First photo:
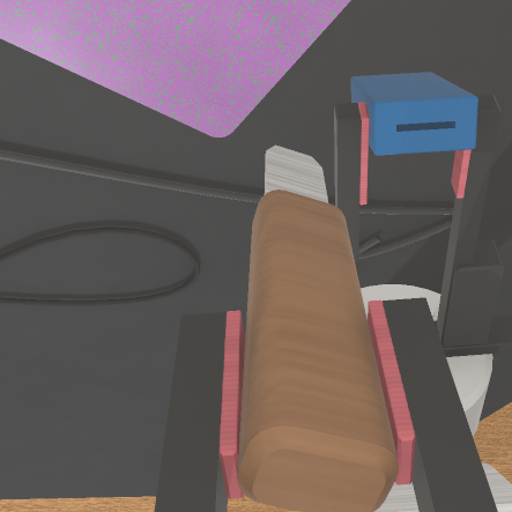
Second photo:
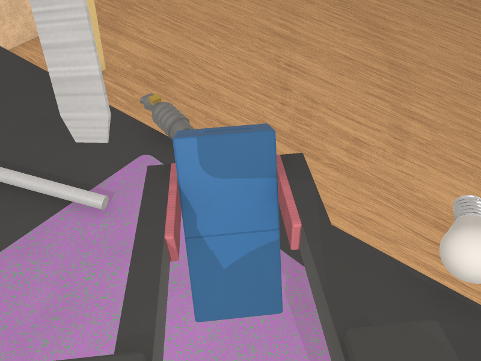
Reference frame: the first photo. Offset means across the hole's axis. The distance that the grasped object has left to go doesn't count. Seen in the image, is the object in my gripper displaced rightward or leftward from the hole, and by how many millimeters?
Leftward, 38.2 mm
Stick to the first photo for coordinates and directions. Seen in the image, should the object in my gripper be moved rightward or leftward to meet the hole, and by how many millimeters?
Rightward, 38.2 mm
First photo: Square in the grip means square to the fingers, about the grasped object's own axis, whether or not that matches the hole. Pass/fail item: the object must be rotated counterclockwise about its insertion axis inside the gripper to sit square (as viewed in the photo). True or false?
True
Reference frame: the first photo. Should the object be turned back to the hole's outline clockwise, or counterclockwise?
counterclockwise
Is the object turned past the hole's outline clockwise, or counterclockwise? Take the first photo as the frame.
clockwise
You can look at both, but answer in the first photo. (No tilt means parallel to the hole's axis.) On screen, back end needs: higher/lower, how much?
Higher, 6°
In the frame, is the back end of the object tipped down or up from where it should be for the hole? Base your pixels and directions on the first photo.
down
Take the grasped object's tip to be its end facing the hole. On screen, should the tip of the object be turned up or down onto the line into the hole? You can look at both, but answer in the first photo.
down
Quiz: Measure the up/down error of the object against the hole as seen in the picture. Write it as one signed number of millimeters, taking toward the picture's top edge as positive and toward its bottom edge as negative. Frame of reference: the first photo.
-6.5 mm
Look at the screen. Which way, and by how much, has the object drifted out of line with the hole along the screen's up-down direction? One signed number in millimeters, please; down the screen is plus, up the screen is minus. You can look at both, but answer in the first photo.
+6.5 mm
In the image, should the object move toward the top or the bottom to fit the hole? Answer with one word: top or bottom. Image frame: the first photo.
top
